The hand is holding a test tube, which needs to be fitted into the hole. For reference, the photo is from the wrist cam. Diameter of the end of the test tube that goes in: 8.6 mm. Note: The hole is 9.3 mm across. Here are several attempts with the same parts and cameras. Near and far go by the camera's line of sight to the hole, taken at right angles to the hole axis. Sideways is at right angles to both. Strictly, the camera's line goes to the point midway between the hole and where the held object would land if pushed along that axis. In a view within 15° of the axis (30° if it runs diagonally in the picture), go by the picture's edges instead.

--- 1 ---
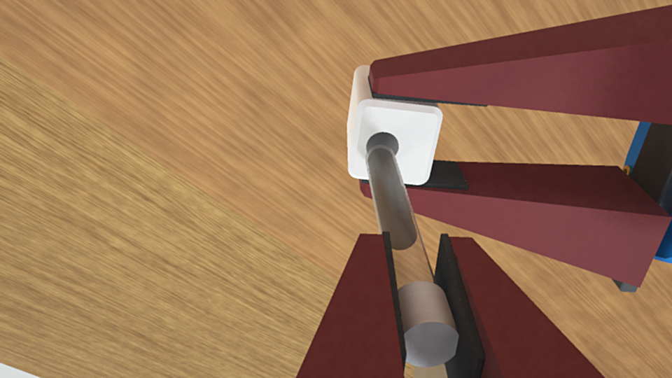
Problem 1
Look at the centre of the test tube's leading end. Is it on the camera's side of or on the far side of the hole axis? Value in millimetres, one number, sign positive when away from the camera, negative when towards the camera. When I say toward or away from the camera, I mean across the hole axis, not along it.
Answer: 2.3
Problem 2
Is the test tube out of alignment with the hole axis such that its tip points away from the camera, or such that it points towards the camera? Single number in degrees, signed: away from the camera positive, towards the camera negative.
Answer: -1
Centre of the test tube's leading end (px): [379, 157]

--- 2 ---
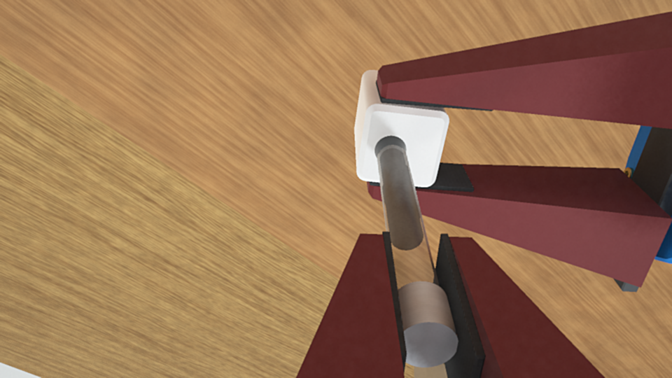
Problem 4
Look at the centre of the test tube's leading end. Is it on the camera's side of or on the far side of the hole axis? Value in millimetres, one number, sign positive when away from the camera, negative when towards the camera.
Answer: 0.0
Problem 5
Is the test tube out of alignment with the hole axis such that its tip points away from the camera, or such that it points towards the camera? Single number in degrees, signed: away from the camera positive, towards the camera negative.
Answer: 0
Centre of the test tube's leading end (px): [391, 157]

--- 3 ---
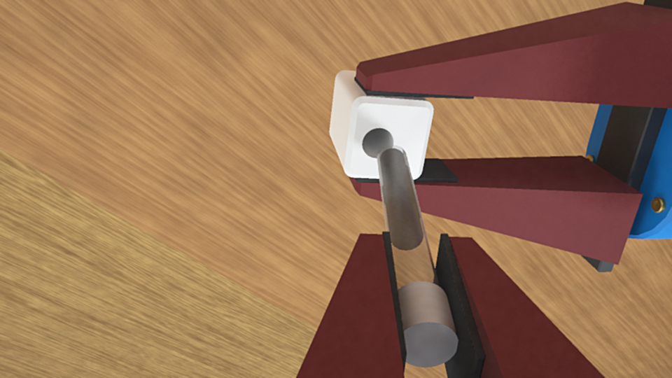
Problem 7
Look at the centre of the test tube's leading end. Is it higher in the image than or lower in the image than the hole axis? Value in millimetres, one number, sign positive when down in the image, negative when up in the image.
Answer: 2.7
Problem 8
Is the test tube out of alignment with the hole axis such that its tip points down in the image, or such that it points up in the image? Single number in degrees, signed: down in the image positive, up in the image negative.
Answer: -4
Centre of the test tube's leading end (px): [391, 157]

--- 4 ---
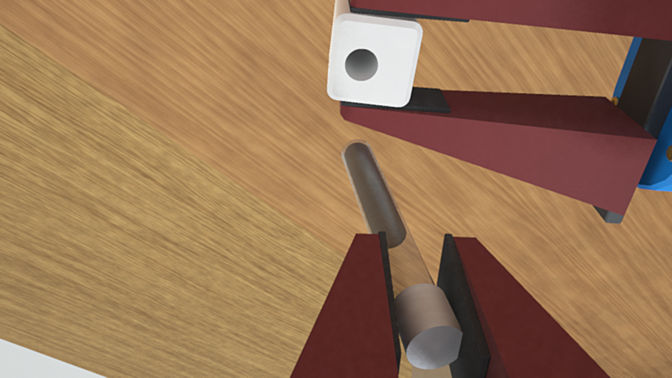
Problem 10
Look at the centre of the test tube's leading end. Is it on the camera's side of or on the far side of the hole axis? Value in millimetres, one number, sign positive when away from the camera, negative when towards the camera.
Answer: 21.0
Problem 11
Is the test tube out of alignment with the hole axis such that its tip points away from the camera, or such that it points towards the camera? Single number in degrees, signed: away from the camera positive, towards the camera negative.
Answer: -1
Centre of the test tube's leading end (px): [356, 151]

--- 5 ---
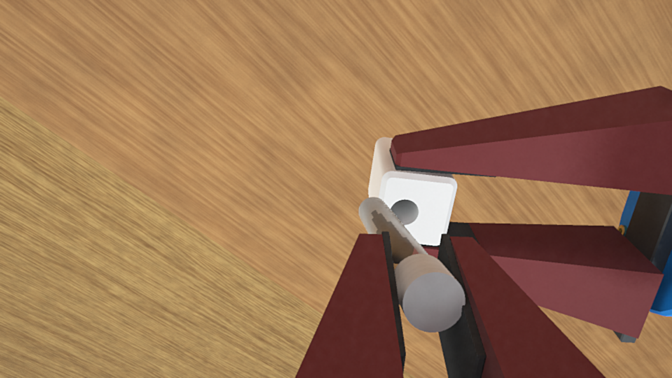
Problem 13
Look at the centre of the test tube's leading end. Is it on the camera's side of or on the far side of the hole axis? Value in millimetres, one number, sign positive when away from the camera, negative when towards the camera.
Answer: -9.0
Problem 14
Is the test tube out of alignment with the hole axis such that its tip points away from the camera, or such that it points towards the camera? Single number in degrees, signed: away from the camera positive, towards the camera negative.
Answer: 13
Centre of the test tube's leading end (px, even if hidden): [372, 210]

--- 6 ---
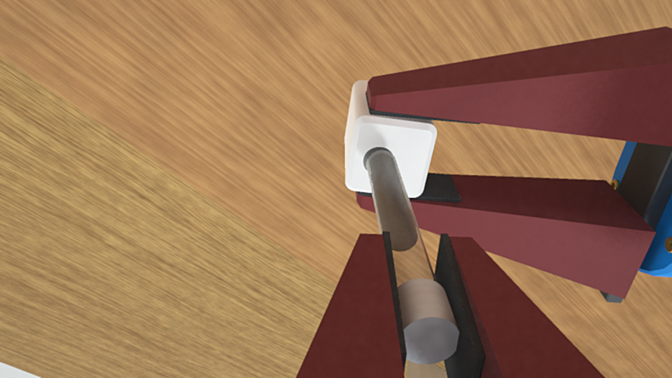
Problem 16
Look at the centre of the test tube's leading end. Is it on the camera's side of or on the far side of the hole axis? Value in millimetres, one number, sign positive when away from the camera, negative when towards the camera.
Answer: -1.8
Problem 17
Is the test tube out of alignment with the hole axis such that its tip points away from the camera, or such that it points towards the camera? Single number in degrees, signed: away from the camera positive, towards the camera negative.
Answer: 2
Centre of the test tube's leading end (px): [381, 162]

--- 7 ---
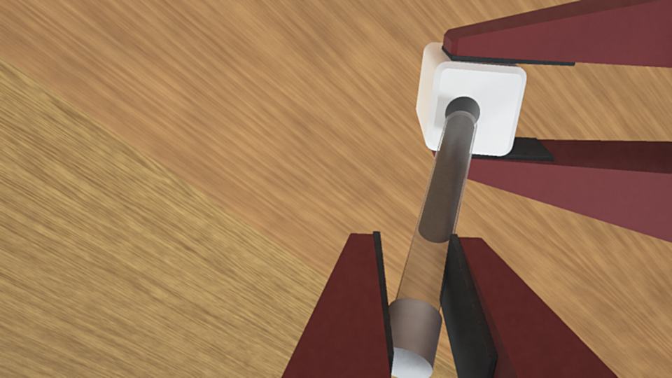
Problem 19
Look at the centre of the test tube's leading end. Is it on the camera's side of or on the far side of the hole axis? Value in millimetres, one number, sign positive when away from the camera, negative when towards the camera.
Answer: 1.4
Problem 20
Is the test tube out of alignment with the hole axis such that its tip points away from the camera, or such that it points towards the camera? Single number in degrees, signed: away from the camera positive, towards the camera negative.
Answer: -10
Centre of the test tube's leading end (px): [461, 123]

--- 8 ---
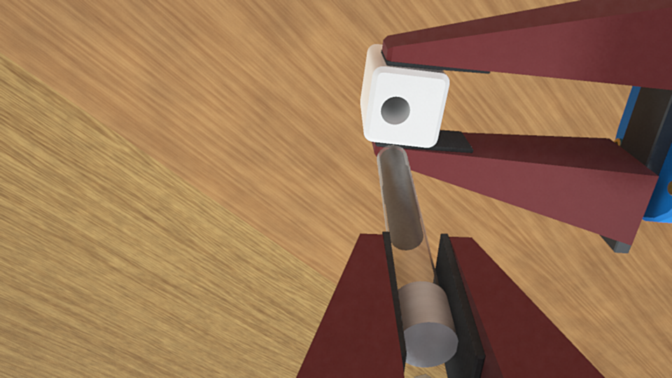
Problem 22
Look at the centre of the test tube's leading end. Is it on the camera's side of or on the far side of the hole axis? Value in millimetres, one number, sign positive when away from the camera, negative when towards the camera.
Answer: 5.5
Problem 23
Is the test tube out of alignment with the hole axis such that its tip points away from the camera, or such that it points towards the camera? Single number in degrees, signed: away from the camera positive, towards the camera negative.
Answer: -2
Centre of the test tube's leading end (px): [391, 157]
